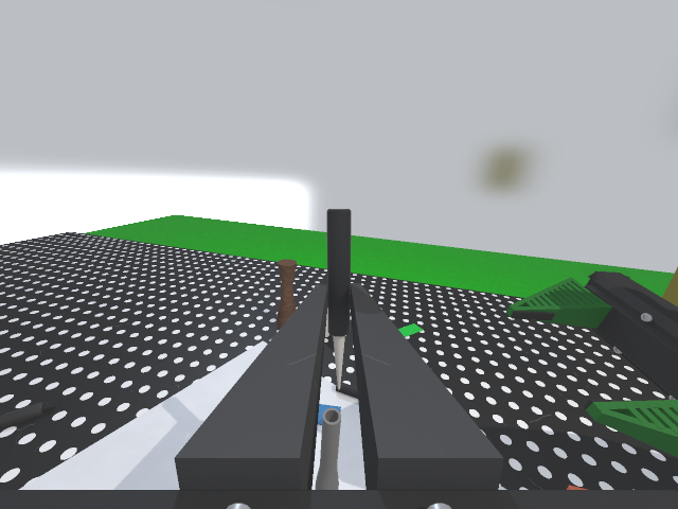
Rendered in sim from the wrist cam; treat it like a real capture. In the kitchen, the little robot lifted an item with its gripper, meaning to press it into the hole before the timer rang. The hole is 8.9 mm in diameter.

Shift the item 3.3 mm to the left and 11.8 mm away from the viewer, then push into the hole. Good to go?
No. That move goes the wrong way. Swing the item's rear end 4 degrees to the right and 6 degrees toward the viewer, pivoting on its leading end. Move the item 3.3 mm to the left and 11.8 mm toward the viewer. Then slide it straight in.
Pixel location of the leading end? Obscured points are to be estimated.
(339, 388)
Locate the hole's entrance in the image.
(331, 416)
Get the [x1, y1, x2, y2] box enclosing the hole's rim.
[325, 410, 338, 422]
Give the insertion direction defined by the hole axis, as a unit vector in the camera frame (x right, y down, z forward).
[-0.06, 0.95, 0.32]
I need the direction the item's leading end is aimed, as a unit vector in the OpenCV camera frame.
[0.00, 0.98, 0.22]
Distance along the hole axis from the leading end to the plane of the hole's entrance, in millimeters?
11.6 mm
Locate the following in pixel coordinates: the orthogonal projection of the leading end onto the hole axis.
(332, 402)
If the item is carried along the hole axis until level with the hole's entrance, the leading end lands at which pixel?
(337, 401)
